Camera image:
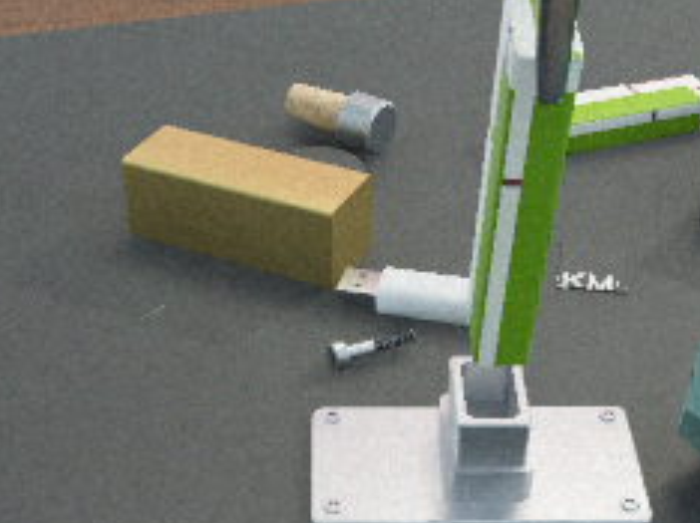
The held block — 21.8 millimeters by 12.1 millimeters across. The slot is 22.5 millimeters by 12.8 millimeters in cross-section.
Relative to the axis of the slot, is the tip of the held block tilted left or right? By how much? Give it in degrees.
2° left

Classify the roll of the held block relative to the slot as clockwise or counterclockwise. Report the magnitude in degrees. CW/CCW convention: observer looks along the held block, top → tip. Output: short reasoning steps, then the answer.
Across its tip, its midline runs from (471, 332) to (522, 332)
Matched to the slot, that would run from (471, 331) to (522, 332)
So it's rolled about 1° counterclockwise
Answer: 1° counterclockwise

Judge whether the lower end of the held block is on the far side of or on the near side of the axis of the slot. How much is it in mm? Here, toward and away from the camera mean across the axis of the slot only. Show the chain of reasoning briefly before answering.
Tip at (496, 332), slot at (489, 389)
Gap along the axis ≈ 24.2 mm
Pushed straight in, it lands at (488, 418)
Its miss has a component of 28.9 px to the near side
Scale that way ≈ 2.58 px/mm
Offset = 28.9 / 2.58 = 11.2 mm
Answer: 11.2 mm to the near side

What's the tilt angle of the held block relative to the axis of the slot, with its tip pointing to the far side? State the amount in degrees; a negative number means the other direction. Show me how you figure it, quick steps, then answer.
If it were straight, the held block would be seen about 56° from end-on
It's seen about 46° from end-on
Its top leans 56 - 46 = 10° to the near side, so its tip points to the far side
Answer: 10
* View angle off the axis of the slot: 53°
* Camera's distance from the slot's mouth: 32.3 cm
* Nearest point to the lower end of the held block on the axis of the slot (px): (497, 303)
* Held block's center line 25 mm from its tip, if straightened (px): (506, 232)
